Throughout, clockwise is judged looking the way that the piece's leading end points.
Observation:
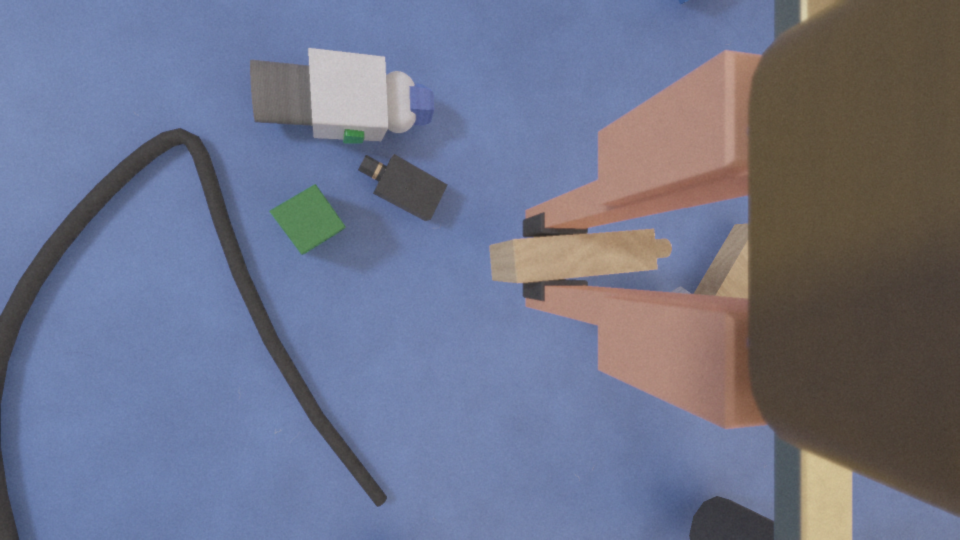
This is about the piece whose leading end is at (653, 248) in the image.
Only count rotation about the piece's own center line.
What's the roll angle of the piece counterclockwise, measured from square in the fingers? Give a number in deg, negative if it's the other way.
0
